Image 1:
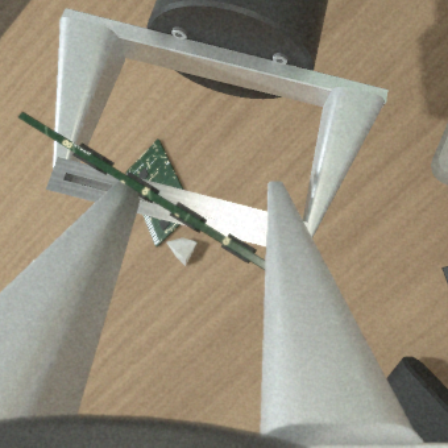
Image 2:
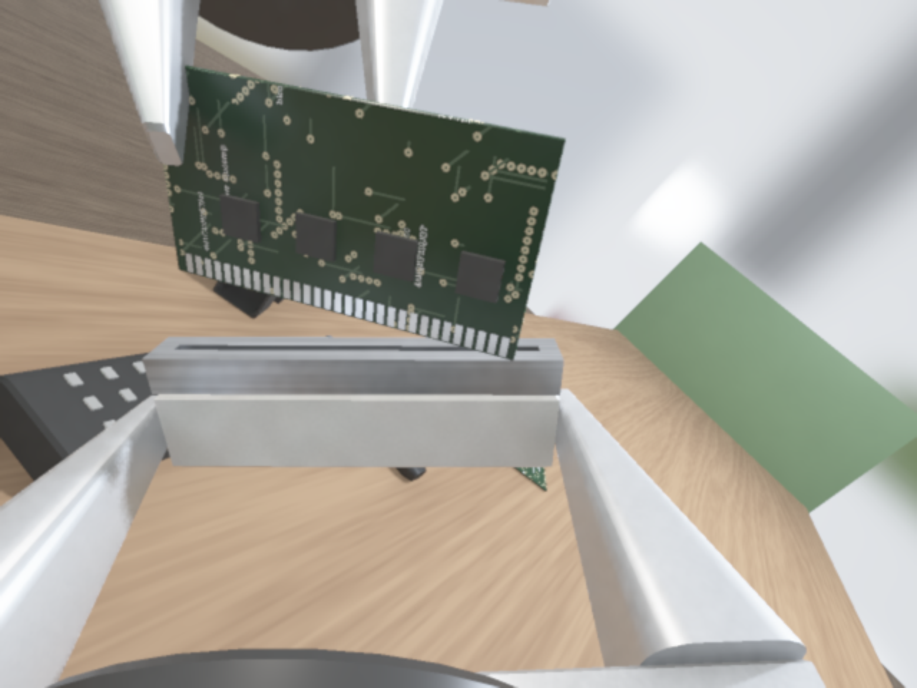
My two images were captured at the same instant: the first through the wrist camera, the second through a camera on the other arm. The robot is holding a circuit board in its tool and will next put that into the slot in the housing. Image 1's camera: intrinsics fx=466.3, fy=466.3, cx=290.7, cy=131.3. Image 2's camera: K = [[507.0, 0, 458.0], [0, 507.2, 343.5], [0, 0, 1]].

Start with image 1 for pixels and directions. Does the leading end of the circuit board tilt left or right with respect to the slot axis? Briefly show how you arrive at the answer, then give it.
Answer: Leading end at [188, 216]
30 mm back along its center line: [156, 198]
If it were straight, that would be at [171, 215]
The difference has a component of 15.9 px left
At about 5.07 px/mm, that's 15.9 / 5.07 = 3.1 mm
Its tail end leans asin(3.1 / 30) = 6° that way, so its leading end points right
So: Right

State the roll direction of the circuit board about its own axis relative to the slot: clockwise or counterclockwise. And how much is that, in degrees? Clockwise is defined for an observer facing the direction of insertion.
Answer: Clockwise, 16°

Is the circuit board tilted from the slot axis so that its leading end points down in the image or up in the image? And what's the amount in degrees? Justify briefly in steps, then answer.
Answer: Leading end at [188, 216]
30 mm back along its center line: [156, 198]
If it were straight, that would be at [171, 215]
The difference has a component of 17.8 px up in the image
At about 5.03 px/mm, that's 17.8 / 5.03 = 3.5 mm
Its tail end leans asin(3.5 / 30) = 7° that way, so its leading end points down in the image
So: Down, 7°

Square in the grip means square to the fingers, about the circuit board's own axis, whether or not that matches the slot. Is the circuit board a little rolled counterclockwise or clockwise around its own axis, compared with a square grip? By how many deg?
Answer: Clockwise, 30°

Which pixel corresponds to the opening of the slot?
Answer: [180, 206]

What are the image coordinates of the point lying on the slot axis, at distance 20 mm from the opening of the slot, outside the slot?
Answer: [169, 204]

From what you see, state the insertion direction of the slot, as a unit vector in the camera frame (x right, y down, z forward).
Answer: [-0.10, 0.18, 0.98]

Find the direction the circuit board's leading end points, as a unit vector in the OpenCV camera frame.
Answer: [0.01, 0.30, 0.95]

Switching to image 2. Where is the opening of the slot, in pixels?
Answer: [358, 348]

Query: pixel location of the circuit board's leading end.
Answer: [338, 311]

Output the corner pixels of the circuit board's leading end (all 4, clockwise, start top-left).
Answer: [184, 272], [190, 269], [508, 355], [506, 359]

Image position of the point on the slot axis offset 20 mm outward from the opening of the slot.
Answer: [349, 237]

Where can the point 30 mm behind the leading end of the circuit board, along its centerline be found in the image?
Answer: [342, 132]

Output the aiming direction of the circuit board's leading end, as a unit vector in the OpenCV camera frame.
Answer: [-0.14, 0.85, 0.50]

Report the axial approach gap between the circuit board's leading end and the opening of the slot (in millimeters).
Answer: 6.2 mm

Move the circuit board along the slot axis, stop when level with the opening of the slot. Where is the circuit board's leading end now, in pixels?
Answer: [341, 343]

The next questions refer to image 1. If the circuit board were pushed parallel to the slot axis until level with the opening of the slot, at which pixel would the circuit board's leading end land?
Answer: [191, 216]

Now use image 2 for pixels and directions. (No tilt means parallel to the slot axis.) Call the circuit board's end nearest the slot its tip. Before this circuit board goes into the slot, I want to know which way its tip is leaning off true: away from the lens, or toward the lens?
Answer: Away from the lens

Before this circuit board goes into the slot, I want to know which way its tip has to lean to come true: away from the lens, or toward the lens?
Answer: Toward the lens
